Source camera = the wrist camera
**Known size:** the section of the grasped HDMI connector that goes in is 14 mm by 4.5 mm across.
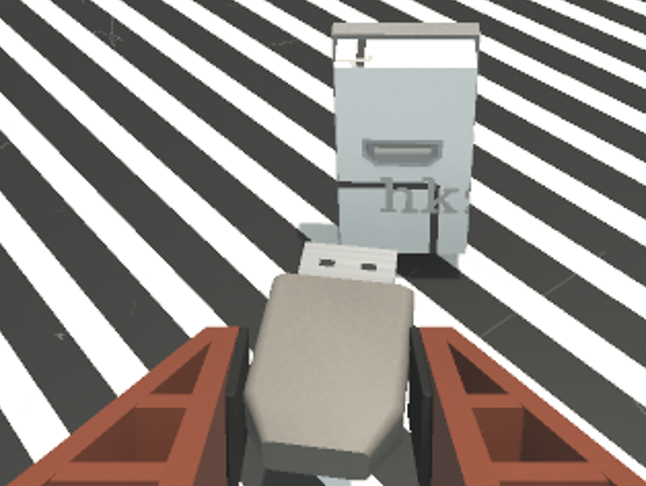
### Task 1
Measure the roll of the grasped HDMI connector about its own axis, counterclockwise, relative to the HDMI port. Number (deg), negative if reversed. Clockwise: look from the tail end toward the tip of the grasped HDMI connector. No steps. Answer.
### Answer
-2
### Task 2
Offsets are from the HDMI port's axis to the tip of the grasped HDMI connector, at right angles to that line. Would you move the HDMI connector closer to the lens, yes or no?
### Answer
No
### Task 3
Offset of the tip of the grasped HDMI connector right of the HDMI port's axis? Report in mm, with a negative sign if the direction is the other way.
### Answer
-8.1
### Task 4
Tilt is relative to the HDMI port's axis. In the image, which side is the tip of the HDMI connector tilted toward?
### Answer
Right
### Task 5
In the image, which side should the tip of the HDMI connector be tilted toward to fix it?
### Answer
Left
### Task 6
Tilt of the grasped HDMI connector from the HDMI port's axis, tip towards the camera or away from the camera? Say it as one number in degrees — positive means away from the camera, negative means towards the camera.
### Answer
-3
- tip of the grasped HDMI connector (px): [351, 255]
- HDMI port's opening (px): [402, 153]
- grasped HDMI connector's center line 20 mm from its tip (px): [333, 359]
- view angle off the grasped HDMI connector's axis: 45°
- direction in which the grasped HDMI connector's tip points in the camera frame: [0.14, -0.59, 0.80]
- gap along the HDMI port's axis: 44.5 mm
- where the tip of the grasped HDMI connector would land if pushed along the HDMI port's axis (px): [362, 99]
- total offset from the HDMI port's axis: 14.7 mm
